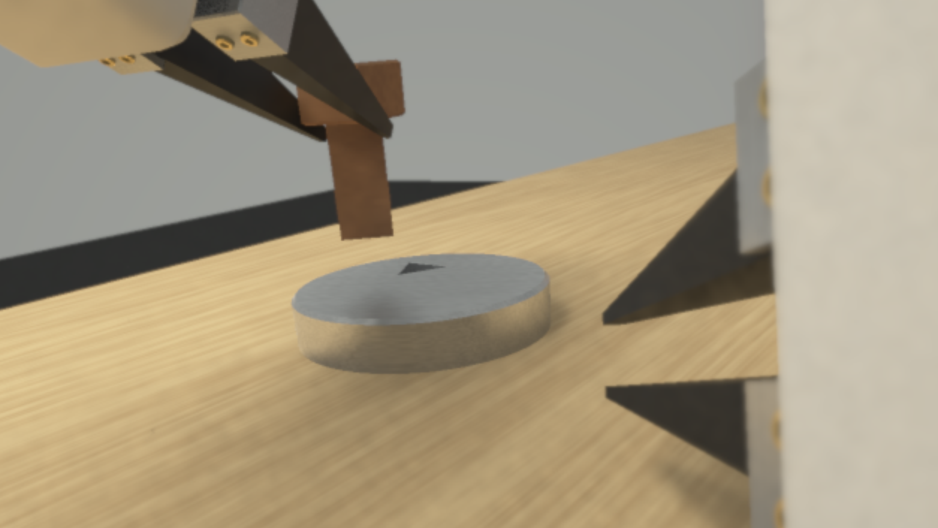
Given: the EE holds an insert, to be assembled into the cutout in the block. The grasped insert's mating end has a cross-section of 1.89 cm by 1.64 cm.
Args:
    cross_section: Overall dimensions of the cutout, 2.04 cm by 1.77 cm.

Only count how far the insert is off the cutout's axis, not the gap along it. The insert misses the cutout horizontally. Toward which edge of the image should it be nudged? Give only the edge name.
right
